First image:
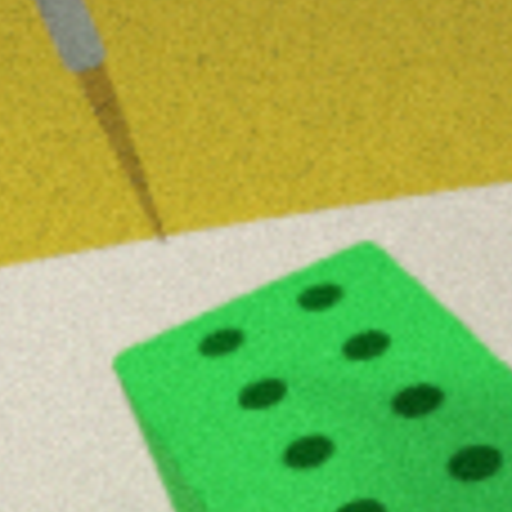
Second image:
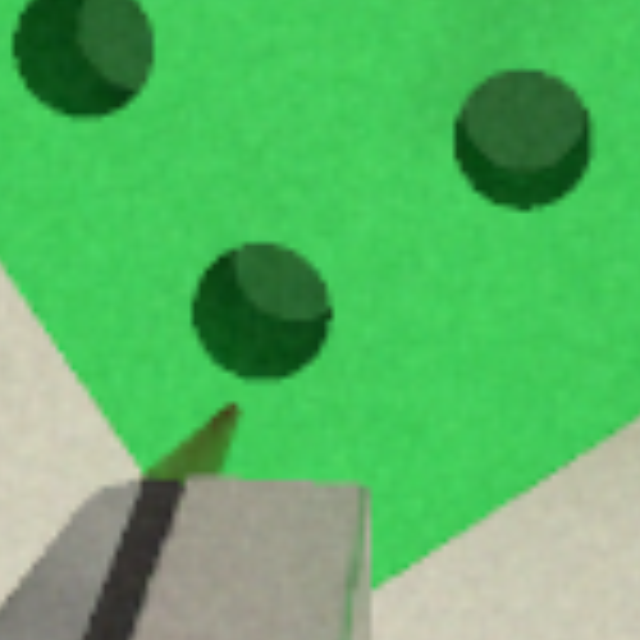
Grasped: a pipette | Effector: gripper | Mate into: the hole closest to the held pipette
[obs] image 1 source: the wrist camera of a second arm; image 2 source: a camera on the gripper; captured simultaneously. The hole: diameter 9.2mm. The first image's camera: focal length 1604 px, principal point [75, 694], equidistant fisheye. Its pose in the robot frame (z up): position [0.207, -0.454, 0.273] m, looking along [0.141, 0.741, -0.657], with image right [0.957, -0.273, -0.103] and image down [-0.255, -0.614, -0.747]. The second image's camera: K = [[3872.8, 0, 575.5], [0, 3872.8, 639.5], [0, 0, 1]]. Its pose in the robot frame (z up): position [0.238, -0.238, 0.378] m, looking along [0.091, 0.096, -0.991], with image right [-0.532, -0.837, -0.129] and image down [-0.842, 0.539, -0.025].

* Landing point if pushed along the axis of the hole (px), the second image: [259, 366]
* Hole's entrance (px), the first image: [221, 342]
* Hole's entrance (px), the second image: [261, 312]
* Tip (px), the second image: [232, 411]
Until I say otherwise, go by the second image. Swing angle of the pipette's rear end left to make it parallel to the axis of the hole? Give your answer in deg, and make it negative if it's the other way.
-3
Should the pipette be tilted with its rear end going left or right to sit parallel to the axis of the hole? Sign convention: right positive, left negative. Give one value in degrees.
+3
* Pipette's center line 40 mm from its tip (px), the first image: [80, 48]
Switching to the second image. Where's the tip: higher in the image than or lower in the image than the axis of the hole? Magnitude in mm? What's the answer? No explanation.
Lower, 4 mm
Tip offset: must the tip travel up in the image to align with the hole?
Yes
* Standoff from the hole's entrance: 23 mm
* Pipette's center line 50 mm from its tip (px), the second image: [96, 608]
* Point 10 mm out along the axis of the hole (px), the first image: [205, 299]
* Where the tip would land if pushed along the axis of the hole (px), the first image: [203, 343]
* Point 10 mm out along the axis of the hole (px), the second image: [250, 329]
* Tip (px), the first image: [165, 244]
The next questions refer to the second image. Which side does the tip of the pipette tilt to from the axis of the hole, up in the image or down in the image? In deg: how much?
Up, 3 deg
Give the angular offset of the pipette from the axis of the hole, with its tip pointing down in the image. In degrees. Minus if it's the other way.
-3
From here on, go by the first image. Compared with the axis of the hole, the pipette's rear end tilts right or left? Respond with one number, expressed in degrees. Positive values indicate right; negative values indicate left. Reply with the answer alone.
-2
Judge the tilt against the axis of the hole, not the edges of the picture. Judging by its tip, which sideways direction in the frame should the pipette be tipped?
Left
